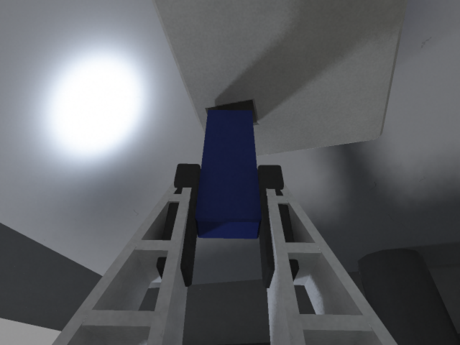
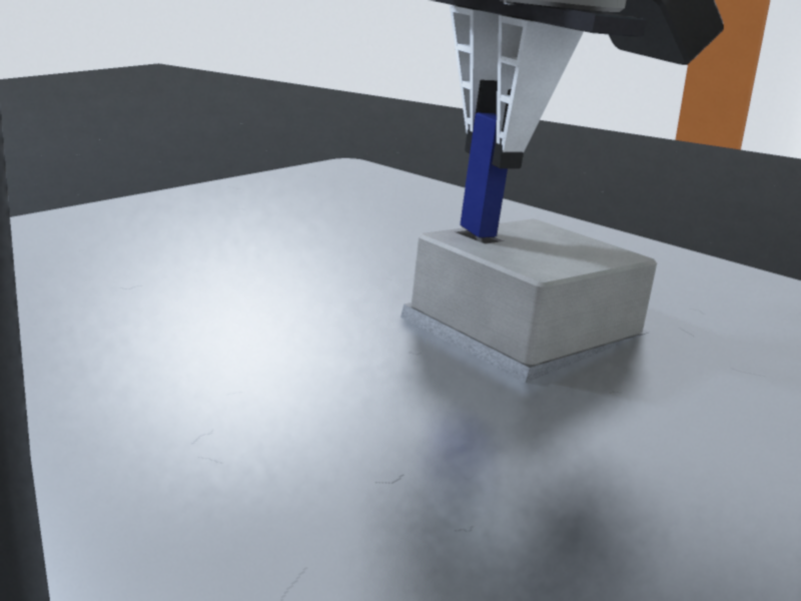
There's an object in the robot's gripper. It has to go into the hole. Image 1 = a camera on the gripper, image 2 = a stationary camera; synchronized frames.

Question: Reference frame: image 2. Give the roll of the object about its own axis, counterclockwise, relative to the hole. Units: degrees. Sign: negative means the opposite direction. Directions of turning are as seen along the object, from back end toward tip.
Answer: -14

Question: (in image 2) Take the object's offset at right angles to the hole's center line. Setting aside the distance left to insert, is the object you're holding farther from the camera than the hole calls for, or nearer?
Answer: Farther

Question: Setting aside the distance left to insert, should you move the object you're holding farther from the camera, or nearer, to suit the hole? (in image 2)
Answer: Nearer

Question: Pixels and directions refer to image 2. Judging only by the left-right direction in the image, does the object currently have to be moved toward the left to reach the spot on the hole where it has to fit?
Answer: No

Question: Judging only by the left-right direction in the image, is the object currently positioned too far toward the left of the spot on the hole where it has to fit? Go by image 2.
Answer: Yes

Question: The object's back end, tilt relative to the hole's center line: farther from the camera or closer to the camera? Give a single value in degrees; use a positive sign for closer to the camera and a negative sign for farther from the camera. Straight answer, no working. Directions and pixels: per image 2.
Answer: 2

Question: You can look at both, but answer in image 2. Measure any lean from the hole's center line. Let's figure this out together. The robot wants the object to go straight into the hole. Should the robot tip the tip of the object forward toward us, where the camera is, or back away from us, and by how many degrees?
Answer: Forward toward us, 2 degrees.

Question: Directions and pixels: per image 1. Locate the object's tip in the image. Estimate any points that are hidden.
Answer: x=229, y=119

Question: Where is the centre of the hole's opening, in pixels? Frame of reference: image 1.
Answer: x=232, y=116

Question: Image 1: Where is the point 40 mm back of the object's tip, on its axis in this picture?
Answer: x=228, y=200

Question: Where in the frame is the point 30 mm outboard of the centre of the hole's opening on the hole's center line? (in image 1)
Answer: x=228, y=170

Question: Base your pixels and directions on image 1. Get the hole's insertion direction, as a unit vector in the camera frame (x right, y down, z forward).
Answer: [0.06, -0.71, 0.71]

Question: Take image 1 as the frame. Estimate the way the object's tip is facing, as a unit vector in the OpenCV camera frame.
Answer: [0.02, -0.71, 0.70]

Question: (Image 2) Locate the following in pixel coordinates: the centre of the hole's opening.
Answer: x=479, y=236

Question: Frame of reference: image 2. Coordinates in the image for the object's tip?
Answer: x=477, y=231

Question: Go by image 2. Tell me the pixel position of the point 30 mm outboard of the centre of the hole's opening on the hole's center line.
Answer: x=488, y=168

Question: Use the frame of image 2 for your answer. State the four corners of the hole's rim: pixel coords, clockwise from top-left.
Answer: x=456, y=232, x=473, y=230, x=501, y=240, x=485, y=243

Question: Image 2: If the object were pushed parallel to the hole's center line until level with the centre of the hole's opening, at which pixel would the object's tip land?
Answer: x=477, y=235

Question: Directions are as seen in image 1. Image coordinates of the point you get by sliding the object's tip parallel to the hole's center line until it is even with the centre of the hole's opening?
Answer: x=230, y=116

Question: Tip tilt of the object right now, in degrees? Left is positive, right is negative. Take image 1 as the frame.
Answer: +3°
